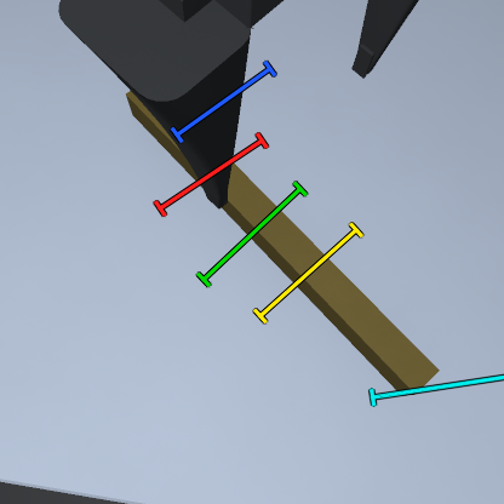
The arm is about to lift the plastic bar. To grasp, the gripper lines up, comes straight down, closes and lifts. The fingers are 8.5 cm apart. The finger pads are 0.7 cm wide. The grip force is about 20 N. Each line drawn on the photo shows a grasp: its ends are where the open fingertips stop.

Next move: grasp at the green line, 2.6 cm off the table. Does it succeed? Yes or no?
No
